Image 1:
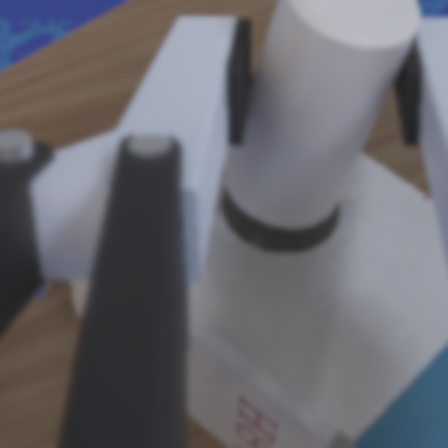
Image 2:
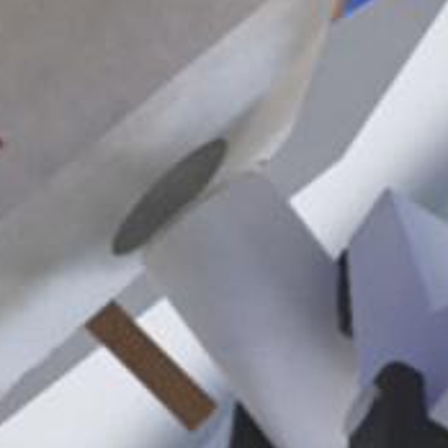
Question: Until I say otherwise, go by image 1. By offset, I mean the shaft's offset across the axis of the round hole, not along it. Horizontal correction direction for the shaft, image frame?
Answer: right
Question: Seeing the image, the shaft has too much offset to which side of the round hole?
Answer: The left
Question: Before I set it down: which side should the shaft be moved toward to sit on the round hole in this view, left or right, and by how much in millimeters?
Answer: Right, 1 millimeter
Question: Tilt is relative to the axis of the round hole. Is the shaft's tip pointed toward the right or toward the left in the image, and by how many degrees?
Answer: Toward the left, 8.9°
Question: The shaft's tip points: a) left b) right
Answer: a
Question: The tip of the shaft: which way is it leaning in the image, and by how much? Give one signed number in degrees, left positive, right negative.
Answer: 8.9°
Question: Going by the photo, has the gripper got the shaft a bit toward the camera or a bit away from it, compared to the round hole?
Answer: A bit away from the camera, 2 mm.
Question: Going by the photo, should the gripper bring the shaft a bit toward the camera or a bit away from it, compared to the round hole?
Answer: A bit toward the camera, 2 mm.
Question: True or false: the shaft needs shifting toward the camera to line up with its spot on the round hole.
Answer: True
